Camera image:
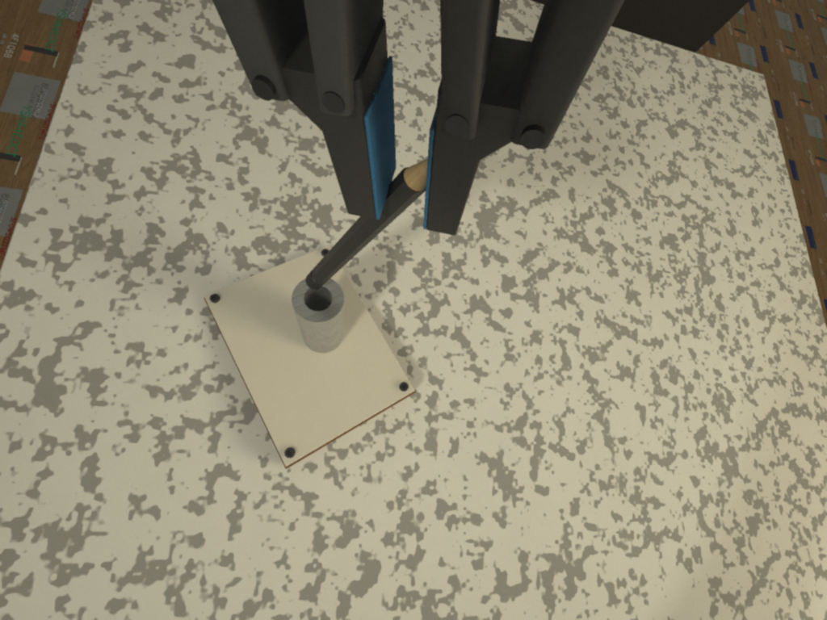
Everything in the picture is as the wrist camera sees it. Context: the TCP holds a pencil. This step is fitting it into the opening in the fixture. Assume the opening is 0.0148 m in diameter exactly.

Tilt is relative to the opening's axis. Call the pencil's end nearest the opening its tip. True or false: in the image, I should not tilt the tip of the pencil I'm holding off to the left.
True
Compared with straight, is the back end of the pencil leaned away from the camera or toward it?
Toward the camera
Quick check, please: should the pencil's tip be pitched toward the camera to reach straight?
Yes
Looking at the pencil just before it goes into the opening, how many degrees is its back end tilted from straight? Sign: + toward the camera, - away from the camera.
+11°
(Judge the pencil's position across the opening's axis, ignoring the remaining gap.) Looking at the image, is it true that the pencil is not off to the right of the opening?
Yes
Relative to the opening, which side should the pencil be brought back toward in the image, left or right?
Right
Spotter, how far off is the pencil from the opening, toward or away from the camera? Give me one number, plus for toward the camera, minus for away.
-6.1 mm
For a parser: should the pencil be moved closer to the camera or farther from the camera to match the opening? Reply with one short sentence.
It should be moved closer to the camera.
